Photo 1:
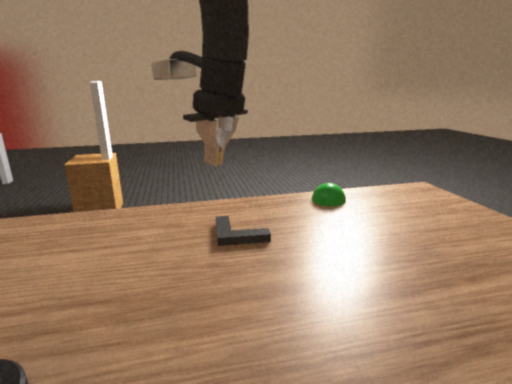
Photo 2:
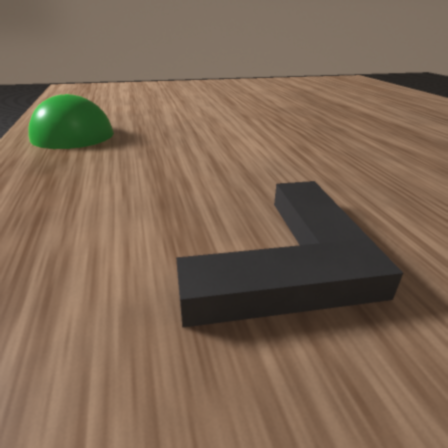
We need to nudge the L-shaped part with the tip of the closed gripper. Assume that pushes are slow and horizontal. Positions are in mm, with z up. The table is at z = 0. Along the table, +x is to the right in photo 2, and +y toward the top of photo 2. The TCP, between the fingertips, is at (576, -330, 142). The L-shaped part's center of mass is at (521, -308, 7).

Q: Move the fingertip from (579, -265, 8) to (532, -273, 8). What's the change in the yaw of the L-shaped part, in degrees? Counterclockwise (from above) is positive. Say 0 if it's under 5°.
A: 20
